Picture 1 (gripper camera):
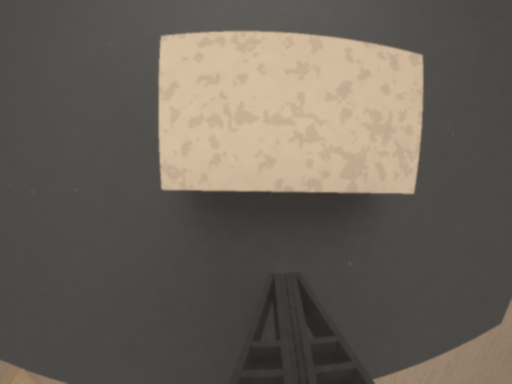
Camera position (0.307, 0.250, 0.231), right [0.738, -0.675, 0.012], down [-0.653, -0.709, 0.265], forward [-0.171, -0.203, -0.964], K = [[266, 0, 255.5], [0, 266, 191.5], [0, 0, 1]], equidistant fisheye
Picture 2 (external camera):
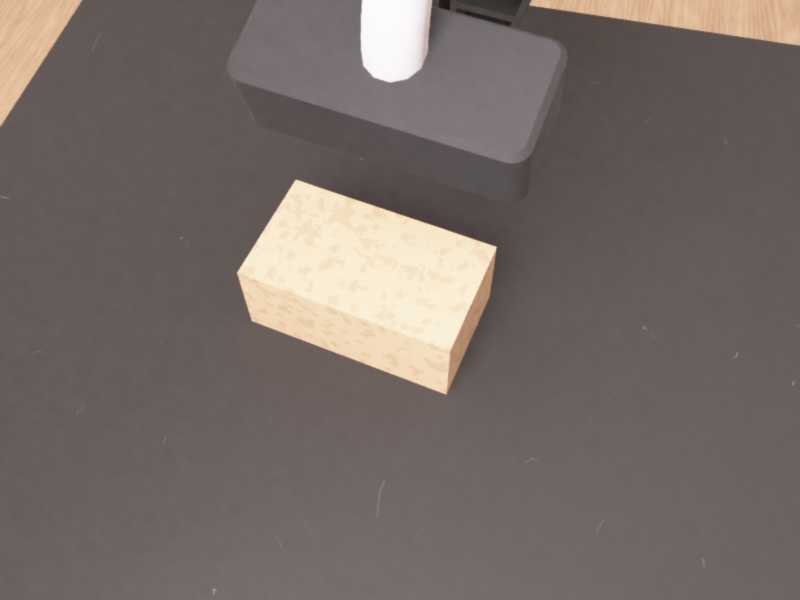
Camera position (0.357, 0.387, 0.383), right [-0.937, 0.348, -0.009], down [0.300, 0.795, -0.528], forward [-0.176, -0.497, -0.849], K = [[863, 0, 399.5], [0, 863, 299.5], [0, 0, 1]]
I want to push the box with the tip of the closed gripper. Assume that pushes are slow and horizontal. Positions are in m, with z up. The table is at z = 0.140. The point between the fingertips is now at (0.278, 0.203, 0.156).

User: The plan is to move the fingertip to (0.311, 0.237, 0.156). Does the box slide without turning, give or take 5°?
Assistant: Yes
